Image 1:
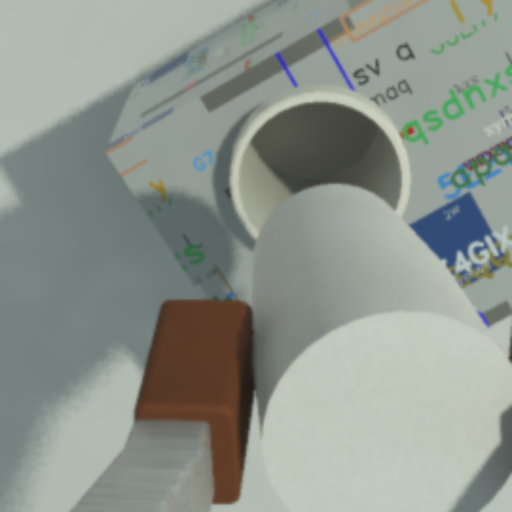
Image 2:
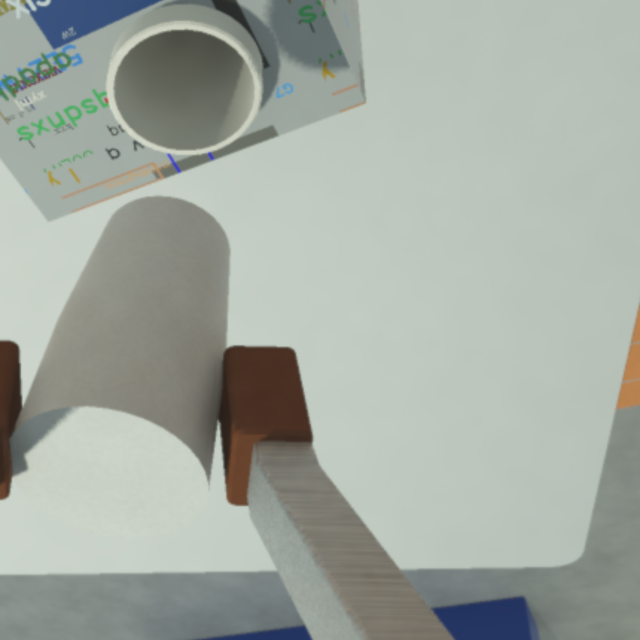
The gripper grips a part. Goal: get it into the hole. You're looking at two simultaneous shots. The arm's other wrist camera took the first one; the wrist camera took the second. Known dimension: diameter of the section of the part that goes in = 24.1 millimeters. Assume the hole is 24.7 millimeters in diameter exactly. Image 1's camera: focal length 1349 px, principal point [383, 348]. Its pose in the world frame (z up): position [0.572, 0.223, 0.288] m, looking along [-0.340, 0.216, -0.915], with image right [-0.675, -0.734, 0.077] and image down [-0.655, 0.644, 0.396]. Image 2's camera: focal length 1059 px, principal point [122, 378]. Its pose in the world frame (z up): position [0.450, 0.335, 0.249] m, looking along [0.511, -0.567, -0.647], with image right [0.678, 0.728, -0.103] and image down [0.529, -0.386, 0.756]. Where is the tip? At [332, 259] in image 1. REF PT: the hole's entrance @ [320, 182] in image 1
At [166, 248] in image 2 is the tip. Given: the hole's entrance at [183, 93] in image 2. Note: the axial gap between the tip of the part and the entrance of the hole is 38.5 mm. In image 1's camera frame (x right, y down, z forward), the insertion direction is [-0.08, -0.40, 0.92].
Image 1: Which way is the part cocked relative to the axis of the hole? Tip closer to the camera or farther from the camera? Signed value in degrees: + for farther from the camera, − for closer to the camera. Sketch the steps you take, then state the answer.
If it were straight, the part would be seen about 20° from end-on
It's seen about 23° from end-on
Its rear end leans 23 - 20 = 3° farther from the camera, so its tip points closer to the camera
So: -3
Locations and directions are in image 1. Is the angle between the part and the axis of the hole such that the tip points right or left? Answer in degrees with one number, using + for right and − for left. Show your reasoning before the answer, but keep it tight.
Tip at [332, 259]
30 mm back along its center line: [371, 366]
If it were straight, that would be at [344, 356]
The difference has a component of 25.6 px right
At about 9.61 px/mm, that's 25.6 / 9.61 = 2.7 mm
Its rear end leans asin(2.7 / 30) = 5° that way, so its tip points left
So: -5
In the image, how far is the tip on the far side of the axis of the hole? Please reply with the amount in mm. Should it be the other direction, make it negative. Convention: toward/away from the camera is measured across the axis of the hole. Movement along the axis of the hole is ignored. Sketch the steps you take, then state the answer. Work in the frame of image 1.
Image 1: tip at [332, 259], hole at [320, 182]
Image 2: tip at [166, 248], hole at [183, 93]
Let g be the gap along the axis, d the offset away from image 1's camera, and s the offset to the right in image 1
s ≈ 0.2 mm
In image 1 it looks 9.5 mm out along the axis: 0.28 g + 0.96 d = 9.5
In image 2 it looks 22.9 mm out along the axis: 0.56 g - 0.81 d + 0.13 s = 22.9
Solving: g = 38.8 mm, d = -1.4 mm
So: -1.4
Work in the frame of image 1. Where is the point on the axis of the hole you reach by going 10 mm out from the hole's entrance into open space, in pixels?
[323, 202]
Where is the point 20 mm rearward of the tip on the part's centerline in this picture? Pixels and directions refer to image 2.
[142, 339]
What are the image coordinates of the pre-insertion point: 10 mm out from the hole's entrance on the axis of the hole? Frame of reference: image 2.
[179, 127]
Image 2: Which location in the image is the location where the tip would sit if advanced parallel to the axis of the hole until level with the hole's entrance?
[182, 99]
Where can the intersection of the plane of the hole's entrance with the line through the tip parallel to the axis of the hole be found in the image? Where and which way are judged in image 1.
[321, 173]
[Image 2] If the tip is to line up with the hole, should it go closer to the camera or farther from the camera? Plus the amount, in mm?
1.4 mm closer
